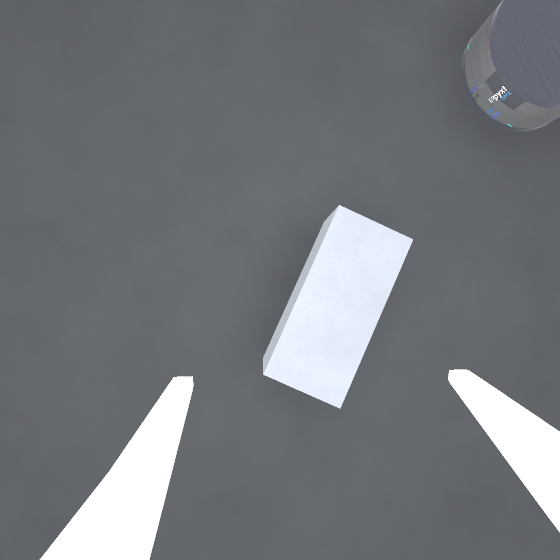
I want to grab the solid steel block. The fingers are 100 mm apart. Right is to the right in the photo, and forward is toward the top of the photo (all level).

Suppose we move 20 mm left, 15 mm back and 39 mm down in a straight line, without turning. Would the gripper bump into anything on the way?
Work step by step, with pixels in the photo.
Path of the gripper's tip: (323, 377) to (269, 388)
Height above the table: 99 mm to 60 mm
Nothing is in the way.
Answer: No.
